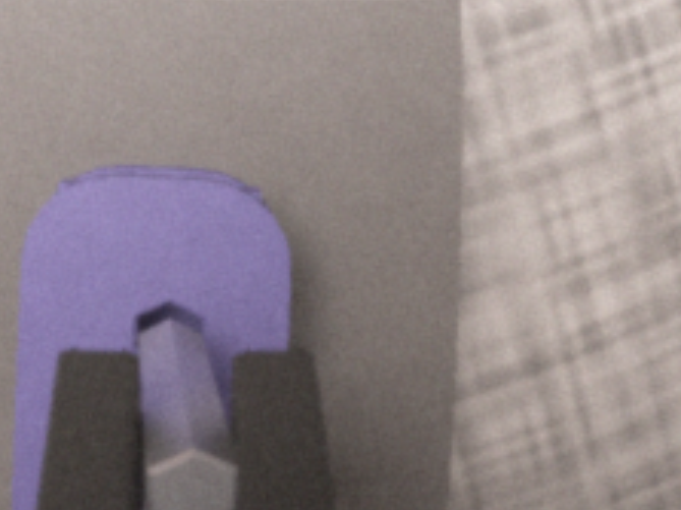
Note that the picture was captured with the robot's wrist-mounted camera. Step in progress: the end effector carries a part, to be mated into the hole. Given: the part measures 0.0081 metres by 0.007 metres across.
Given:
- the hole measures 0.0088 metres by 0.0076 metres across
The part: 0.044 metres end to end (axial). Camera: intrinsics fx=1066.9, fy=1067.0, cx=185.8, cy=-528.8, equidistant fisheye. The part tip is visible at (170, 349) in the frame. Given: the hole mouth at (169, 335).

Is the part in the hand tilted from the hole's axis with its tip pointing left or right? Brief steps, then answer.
Tip at (170, 349)
30 mm back along its center line: (183, 434)
If it were straight, that would be at (165, 433)
The difference has a component of 18.4 px right
At about 11.55 px/mm, that's 18.4 / 11.55 = 1.6 mm
Its rear end leans asin(1.6 / 30) = 3° that way, so its tip points left
Answer: left

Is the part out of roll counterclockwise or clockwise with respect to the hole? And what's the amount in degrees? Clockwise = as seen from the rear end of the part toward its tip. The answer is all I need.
counterclockwise, 2°

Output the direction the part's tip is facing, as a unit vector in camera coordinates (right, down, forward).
[-0.05, 0.51, 0.86]

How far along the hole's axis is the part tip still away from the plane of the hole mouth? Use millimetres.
6.6 mm
